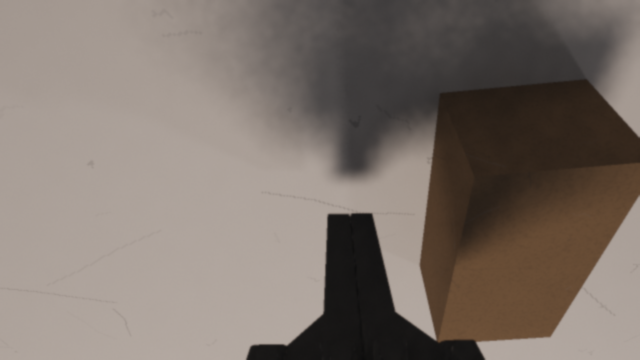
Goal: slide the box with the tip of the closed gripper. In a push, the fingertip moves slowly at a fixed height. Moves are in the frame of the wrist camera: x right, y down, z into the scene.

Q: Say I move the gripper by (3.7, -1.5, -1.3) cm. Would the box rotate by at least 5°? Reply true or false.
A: true
